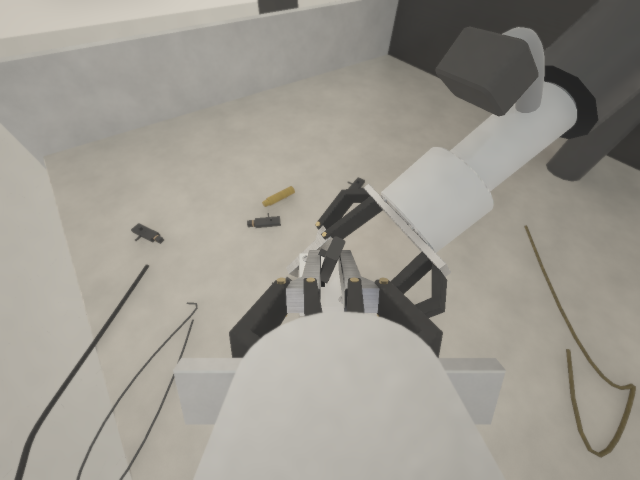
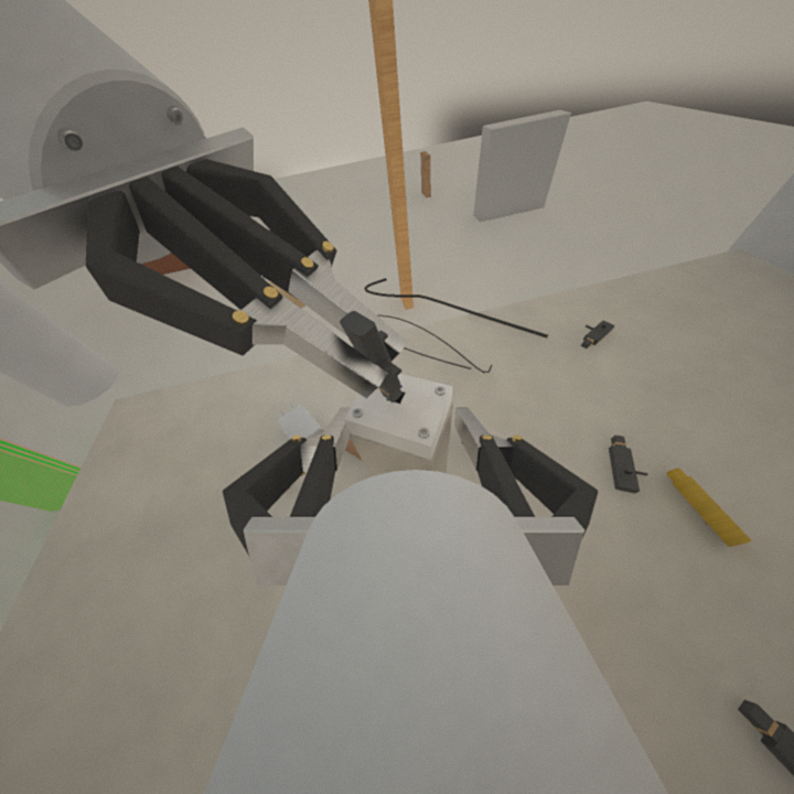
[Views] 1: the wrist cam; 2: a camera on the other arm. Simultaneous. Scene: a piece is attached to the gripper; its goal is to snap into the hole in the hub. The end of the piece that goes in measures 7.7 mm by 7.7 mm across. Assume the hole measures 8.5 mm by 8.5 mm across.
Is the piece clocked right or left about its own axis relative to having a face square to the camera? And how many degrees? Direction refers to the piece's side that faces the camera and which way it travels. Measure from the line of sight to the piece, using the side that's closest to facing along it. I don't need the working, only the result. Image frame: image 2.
20.7° right

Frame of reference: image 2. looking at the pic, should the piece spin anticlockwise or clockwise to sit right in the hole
anticlockwise

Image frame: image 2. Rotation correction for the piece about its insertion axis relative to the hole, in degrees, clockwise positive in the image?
-25.4

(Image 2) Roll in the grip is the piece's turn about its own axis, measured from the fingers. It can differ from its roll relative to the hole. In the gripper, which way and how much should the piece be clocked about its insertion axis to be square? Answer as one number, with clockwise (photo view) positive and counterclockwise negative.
-23.4°

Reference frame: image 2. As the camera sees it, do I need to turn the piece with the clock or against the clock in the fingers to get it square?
against

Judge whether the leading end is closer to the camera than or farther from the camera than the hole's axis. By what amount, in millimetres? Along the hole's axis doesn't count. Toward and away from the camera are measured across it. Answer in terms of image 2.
3.5 mm closer

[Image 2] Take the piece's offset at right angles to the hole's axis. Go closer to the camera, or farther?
Farther.

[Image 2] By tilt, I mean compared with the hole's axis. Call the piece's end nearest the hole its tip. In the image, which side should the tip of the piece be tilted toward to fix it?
Left

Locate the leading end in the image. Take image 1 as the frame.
(324, 277)

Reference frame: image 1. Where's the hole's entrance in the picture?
(319, 282)

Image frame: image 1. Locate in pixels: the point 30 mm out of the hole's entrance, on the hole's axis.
(320, 262)

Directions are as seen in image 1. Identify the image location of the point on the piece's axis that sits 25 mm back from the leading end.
(329, 264)

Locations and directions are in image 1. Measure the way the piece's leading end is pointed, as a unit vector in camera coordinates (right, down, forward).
[-0.13, 0.48, 0.87]

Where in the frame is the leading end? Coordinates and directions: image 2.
(392, 394)

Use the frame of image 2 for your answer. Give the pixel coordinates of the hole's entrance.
(396, 396)

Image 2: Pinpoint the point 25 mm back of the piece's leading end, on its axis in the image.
(377, 364)

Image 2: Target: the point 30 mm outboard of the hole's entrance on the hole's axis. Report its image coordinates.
(389, 358)

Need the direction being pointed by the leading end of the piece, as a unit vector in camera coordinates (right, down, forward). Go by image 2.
[0.26, 0.54, 0.80]

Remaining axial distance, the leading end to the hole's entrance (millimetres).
6.4 mm

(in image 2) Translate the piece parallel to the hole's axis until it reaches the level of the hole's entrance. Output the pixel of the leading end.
(394, 401)

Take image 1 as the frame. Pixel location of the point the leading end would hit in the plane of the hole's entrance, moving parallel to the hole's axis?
(324, 281)
